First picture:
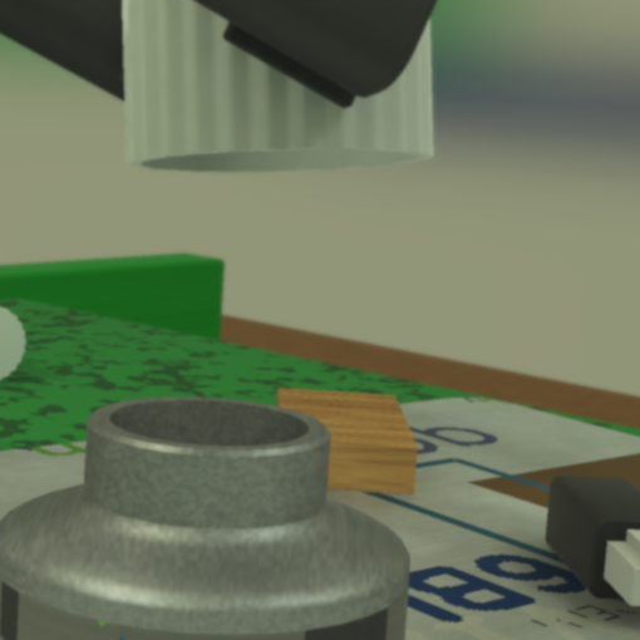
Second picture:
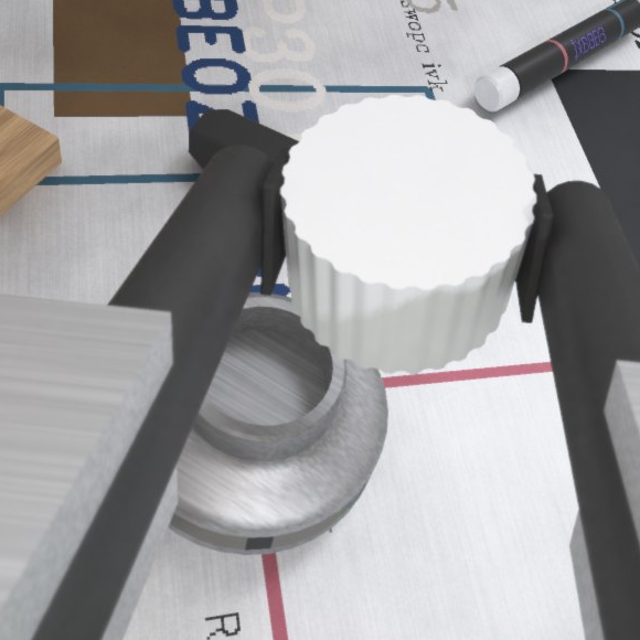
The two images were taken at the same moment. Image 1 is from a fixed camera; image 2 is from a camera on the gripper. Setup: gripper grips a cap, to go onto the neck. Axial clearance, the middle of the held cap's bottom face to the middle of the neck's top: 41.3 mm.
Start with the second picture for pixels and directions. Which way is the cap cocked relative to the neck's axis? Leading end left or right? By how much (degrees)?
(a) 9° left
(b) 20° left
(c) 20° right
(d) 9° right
d
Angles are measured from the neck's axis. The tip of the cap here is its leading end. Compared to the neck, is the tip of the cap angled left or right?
Right.
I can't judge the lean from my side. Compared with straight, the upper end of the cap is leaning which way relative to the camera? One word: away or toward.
toward
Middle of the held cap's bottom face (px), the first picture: (279, 161)
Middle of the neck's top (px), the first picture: (209, 421)
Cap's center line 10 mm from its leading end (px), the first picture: (277, 87)
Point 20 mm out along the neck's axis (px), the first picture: (217, 292)
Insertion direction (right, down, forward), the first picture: [-0.06, 0.99, 0.14]
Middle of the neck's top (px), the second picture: (265, 363)
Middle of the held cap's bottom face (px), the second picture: (399, 276)
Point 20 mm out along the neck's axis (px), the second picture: (274, 314)
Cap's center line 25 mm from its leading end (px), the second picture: (408, 189)
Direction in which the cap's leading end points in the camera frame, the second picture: [-0.05, 0.56, 0.83]
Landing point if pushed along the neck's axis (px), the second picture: (360, 382)
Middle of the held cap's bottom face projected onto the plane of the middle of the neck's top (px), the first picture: (260, 456)
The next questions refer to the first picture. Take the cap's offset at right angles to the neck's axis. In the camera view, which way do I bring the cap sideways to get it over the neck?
To the left
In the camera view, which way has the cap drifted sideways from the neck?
To the right
